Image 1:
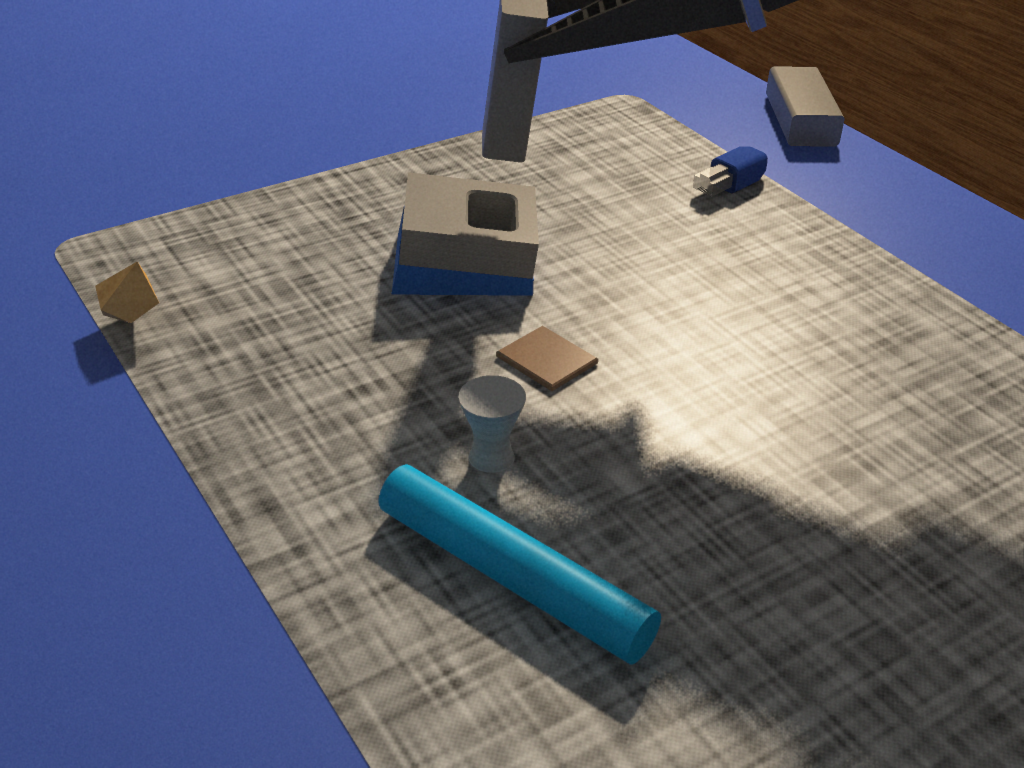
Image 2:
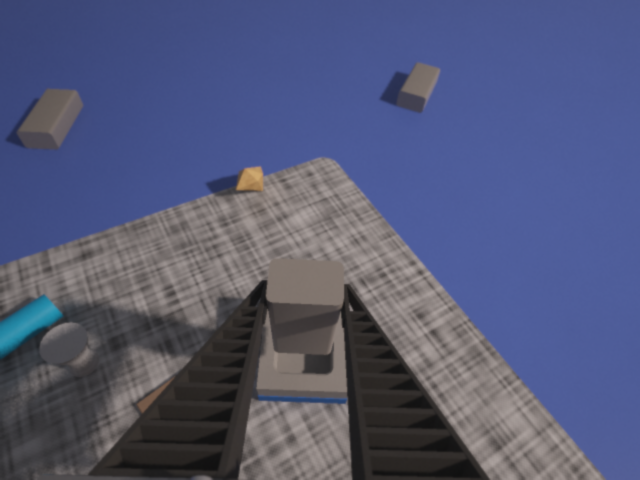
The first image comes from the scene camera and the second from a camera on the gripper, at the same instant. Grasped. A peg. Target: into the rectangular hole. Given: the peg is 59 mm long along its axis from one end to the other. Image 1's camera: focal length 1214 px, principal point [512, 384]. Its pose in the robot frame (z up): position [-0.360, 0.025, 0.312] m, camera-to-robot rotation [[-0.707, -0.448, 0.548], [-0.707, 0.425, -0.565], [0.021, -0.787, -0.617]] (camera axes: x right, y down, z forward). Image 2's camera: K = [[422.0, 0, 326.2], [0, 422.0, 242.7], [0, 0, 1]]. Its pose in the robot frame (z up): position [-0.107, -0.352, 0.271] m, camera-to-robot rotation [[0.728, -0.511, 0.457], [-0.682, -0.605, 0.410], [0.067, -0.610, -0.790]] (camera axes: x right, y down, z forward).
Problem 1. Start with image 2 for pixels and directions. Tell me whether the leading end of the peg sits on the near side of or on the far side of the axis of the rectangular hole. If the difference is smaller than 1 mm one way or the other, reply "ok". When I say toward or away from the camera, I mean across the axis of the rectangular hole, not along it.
ok
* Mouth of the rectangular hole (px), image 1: [492, 210]
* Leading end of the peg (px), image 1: [503, 144]
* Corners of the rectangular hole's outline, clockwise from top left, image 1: [468, 189], [515, 195], [516, 231], [467, 225]
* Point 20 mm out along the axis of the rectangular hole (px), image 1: [498, 167]
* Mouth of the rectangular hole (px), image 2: [304, 353]
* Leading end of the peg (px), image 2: [303, 335]
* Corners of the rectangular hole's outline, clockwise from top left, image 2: [277, 334], [332, 336], [331, 373], [274, 371]
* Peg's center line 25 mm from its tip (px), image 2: [304, 316]
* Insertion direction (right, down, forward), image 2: [-0.06, 0.51, 0.86]
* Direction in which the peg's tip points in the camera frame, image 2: [-0.06, 0.51, 0.86]
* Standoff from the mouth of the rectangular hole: 30.9 mm
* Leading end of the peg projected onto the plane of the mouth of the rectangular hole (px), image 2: [302, 354]
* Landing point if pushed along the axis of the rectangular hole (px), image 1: [493, 211]

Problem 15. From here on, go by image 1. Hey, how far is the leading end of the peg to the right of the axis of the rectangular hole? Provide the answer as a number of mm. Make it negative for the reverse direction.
+0.7

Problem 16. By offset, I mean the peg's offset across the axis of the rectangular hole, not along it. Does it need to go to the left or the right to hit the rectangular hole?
left
